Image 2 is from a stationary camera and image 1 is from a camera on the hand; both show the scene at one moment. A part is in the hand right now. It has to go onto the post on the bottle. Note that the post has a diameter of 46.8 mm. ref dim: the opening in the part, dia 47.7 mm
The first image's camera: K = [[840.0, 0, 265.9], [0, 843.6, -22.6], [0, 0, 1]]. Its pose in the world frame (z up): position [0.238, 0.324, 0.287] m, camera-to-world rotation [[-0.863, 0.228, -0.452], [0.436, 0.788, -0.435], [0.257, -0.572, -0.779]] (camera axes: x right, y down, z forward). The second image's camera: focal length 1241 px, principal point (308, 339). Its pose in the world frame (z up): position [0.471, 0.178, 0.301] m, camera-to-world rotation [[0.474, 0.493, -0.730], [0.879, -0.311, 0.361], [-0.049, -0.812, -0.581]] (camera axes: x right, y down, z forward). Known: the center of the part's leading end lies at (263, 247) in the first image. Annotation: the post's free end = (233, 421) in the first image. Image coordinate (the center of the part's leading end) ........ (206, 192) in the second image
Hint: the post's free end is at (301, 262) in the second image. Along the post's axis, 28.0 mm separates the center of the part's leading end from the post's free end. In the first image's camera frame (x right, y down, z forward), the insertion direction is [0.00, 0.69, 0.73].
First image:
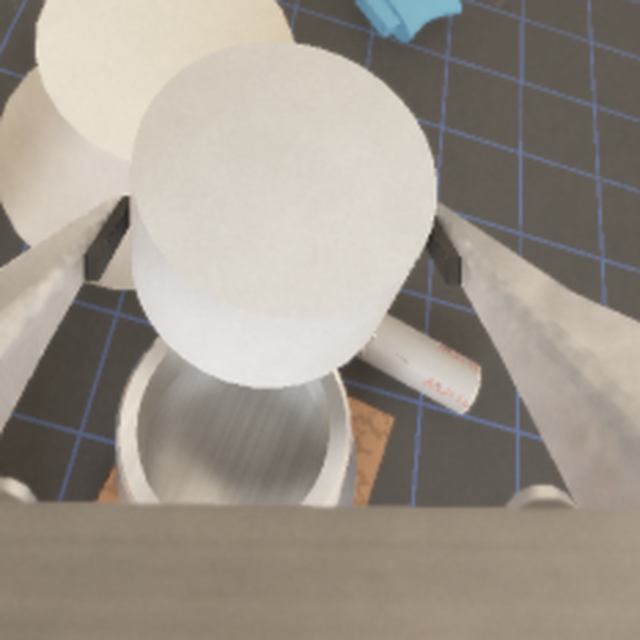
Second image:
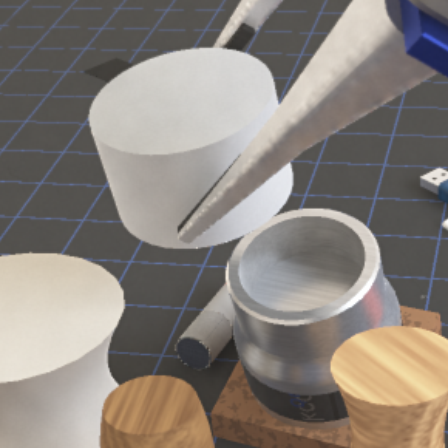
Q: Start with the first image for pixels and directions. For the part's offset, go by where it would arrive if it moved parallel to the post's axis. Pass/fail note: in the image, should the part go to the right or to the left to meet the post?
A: To the left

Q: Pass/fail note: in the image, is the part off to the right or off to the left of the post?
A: Off to the right

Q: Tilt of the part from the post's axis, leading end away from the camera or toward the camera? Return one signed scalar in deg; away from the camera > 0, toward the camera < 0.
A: 1

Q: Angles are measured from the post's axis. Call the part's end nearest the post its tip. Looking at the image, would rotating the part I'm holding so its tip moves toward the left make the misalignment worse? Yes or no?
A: Yes

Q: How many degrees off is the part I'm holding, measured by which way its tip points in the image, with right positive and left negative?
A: -7°

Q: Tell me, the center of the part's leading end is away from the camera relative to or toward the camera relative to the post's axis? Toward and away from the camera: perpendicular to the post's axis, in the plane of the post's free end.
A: Away

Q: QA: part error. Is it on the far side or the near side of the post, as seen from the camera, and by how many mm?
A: Far side, 22.4 mm
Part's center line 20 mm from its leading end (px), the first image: (277, 197)
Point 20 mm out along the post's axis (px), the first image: (230, 387)
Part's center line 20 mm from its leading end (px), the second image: (190, 134)
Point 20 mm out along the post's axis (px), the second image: (290, 215)
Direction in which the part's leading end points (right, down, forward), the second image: [0.16, 0.71, 0.68]
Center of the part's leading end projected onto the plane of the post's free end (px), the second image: (226, 258)
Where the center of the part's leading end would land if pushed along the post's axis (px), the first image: (264, 306)

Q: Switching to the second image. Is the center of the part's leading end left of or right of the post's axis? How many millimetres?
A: 21.3 mm left

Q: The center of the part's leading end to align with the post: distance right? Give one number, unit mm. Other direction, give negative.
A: 21.3
